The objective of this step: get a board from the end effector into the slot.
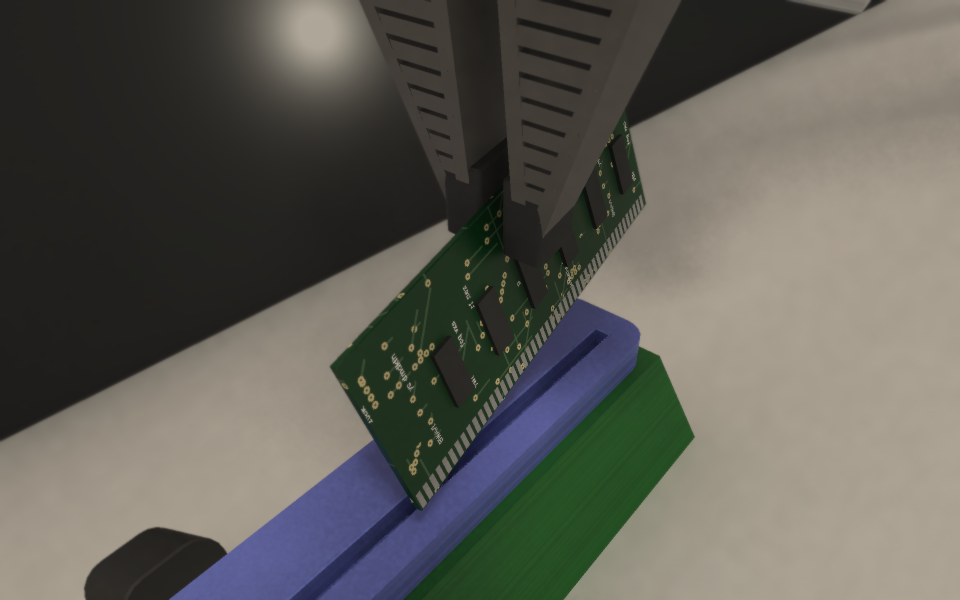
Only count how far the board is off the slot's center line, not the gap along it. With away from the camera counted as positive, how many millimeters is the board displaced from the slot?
19.6 mm
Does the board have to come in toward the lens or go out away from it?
in
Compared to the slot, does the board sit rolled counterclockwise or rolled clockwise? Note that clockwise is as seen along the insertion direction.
Counterclockwise
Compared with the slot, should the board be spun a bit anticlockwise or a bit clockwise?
clockwise
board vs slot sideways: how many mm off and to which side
15.9 mm, right
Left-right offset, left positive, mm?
-15.9 mm
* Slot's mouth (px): (472, 446)
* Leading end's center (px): (550, 330)
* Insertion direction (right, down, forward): [0.01, 0.81, 0.59]
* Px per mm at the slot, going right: 4.8
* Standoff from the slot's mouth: 15.6 mm
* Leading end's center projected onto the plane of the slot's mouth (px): (547, 384)
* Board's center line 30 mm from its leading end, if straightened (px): (558, 207)
